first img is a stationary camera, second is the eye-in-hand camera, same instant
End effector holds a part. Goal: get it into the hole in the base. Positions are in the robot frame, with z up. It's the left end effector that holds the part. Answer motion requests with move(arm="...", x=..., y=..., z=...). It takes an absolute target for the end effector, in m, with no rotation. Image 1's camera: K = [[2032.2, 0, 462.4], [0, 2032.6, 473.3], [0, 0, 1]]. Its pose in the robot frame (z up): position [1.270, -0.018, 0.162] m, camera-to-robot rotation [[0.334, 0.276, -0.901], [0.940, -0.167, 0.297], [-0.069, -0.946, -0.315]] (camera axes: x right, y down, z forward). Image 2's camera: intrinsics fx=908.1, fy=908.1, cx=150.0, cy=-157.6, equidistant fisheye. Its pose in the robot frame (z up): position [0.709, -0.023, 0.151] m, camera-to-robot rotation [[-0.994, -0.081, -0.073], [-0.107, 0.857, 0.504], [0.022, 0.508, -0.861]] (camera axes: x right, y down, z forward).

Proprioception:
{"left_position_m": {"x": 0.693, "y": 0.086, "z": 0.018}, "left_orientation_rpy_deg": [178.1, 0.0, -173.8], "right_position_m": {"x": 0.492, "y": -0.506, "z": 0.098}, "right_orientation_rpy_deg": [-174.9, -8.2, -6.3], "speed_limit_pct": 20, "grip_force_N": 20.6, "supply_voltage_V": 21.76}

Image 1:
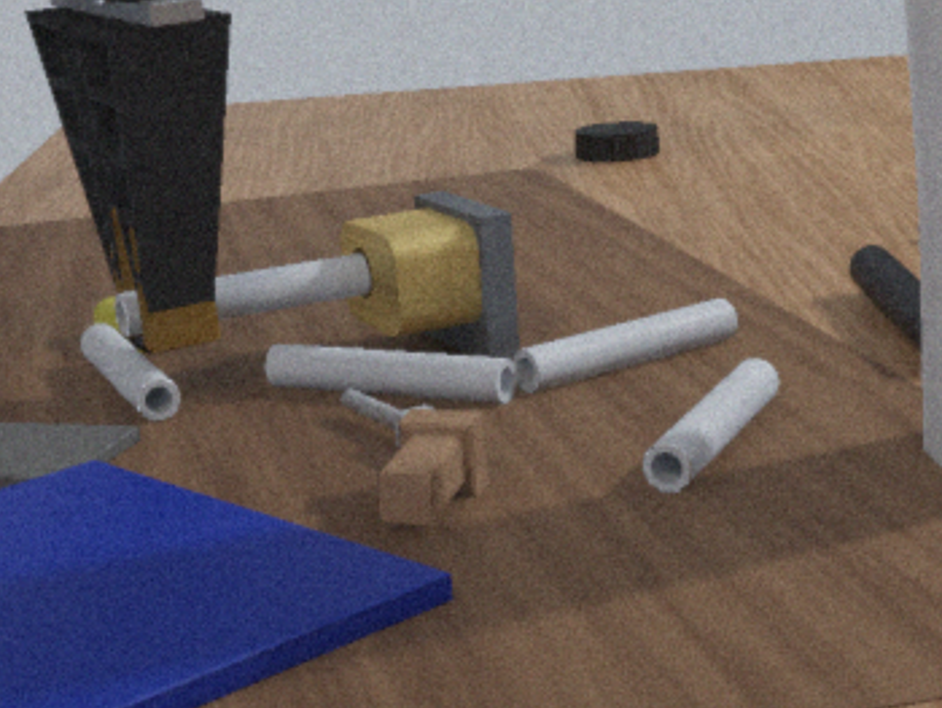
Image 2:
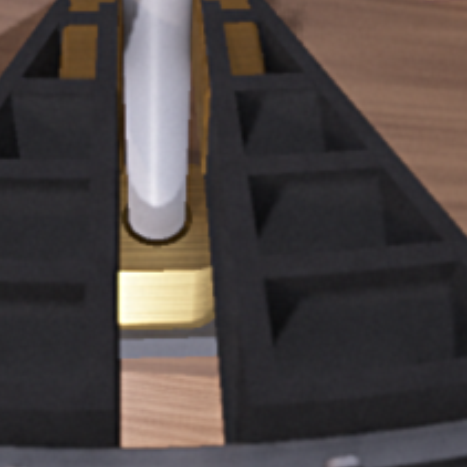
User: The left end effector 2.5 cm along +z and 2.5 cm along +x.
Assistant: move(arm="left", x=0.718, y=0.086, z=0.043)
